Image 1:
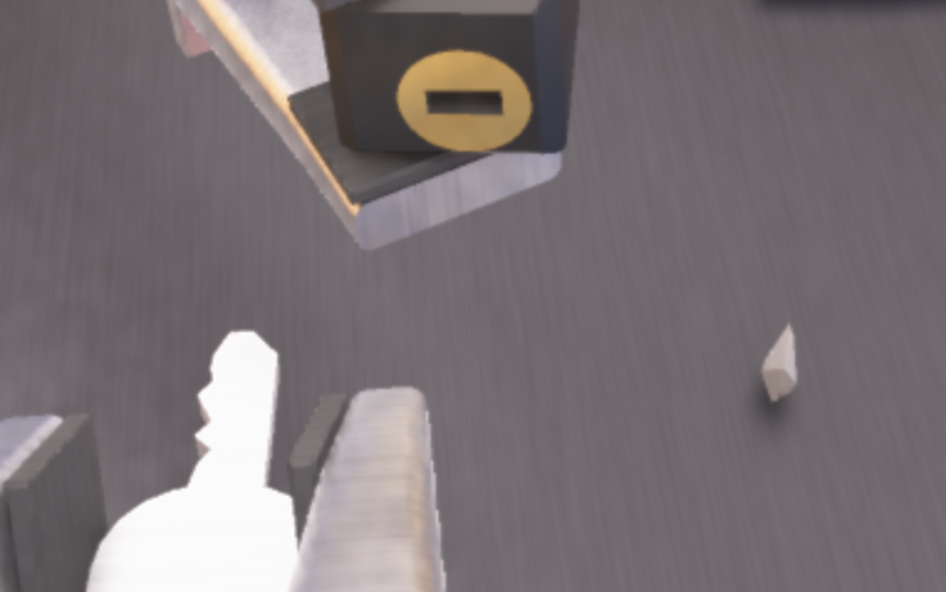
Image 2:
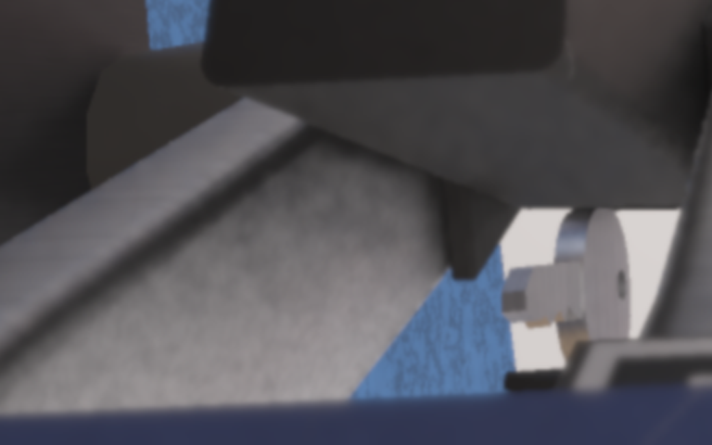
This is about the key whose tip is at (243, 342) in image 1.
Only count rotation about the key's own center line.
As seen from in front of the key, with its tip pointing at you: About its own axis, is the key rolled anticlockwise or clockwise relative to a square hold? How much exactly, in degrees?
anticlockwise, 6°
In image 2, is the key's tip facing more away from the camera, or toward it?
toward
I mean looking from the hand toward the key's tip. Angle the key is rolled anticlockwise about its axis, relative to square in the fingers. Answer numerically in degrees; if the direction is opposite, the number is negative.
-6
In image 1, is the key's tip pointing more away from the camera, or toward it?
away
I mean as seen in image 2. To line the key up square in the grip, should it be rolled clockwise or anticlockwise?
clockwise
